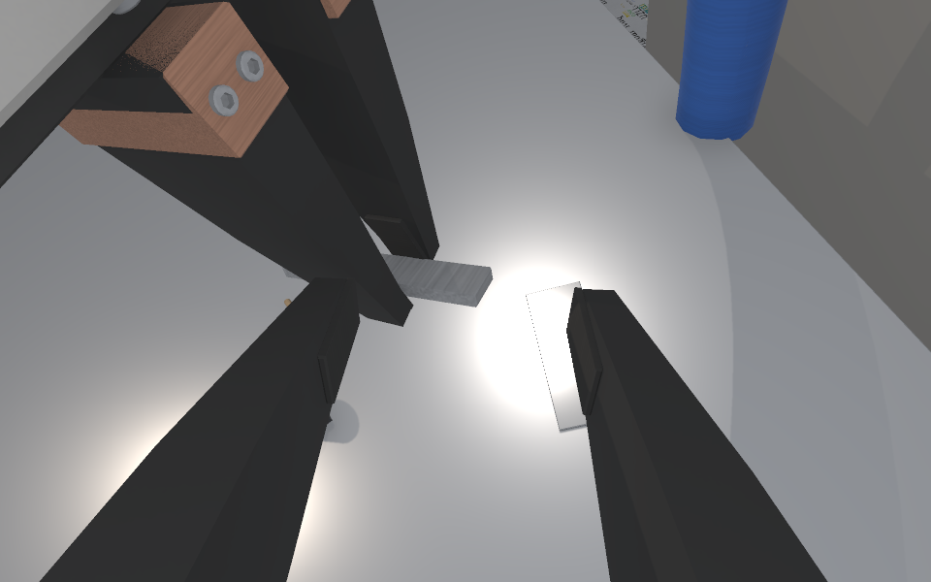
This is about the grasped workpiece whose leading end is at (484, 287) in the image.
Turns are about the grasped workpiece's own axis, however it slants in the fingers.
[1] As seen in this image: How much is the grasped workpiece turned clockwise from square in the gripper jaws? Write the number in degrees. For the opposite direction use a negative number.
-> 21
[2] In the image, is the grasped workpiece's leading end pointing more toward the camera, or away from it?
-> Toward
